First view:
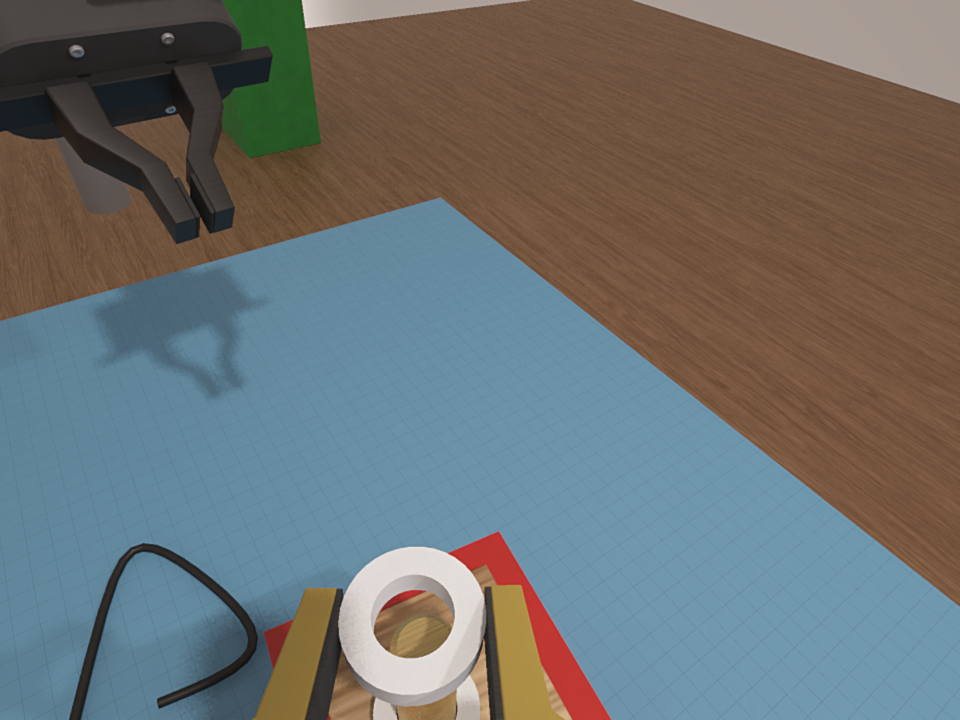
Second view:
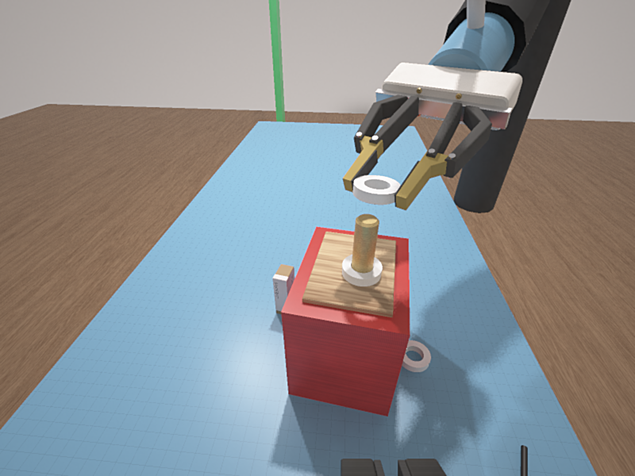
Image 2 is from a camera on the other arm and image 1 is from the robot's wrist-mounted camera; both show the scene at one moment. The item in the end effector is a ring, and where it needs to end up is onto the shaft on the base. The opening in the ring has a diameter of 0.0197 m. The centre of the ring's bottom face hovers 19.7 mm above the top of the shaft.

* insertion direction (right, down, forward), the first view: [-0.04, 0.74, 0.67]
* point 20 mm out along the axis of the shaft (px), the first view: [422, 609]
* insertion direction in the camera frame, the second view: [-0.01, 0.81, 0.58]
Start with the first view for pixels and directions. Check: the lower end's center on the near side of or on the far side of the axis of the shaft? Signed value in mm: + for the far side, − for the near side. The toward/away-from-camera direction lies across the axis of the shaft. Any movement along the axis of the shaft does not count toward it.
-4.5
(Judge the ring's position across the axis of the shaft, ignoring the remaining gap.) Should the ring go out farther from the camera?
Yes
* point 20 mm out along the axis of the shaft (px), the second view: [370, 195]
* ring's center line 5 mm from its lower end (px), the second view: [376, 188]
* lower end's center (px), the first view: [414, 628]
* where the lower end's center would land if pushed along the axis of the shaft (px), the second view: [372, 216]
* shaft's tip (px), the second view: [367, 218]
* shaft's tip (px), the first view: [424, 644]
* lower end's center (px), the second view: [375, 194]
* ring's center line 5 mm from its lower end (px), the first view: [413, 620]
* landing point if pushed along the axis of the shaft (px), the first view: [416, 662]
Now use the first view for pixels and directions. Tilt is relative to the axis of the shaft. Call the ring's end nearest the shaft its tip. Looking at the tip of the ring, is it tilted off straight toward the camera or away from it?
Away
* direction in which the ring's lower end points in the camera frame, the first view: [-0.05, 0.70, 0.71]
